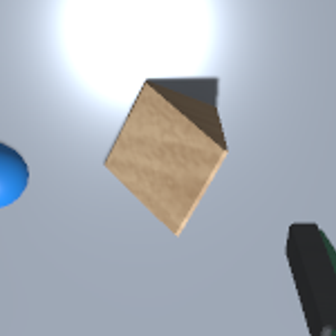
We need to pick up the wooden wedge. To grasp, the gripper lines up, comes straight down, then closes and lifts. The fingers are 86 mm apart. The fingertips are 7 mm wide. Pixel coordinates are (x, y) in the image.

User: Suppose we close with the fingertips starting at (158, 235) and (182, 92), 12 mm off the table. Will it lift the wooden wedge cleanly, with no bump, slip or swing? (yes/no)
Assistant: yes
